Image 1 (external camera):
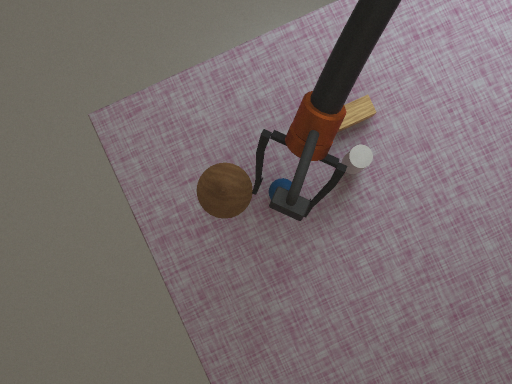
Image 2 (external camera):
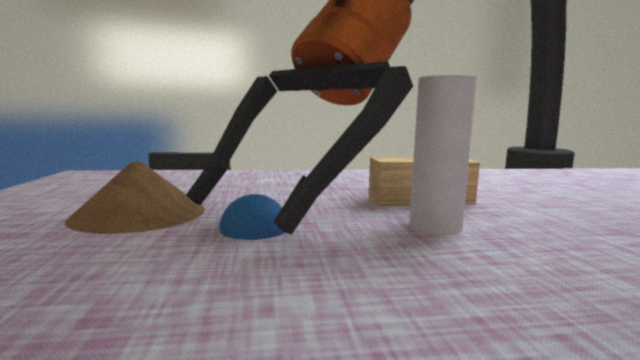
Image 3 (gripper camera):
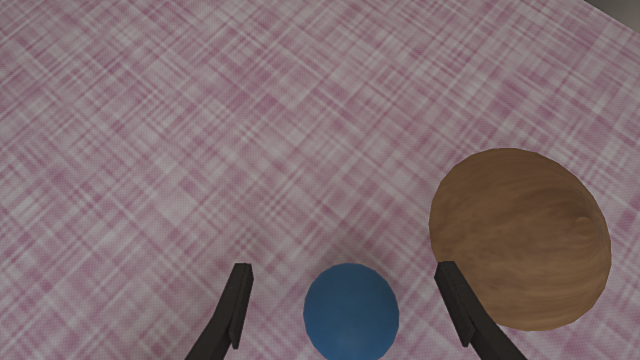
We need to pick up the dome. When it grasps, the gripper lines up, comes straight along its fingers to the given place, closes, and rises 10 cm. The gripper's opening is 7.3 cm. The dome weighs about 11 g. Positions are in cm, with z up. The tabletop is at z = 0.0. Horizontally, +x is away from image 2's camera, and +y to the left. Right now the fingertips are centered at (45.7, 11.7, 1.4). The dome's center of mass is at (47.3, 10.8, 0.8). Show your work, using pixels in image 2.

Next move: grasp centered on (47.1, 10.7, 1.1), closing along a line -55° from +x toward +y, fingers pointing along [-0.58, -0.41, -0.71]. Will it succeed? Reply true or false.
Open fingertips: (191, 221) and (307, 203)
Their height above the table: 1.1 cm
Way in: clear.
The fingers overlap it by 1.4 cm from their tips.
Width at the pads: 3.6 cm
Once gripped, the pads press on it about 25° from head-on.
Weight: about 11 g
Center of mass: (254, 215)
The pads can hold that.
Answer: true
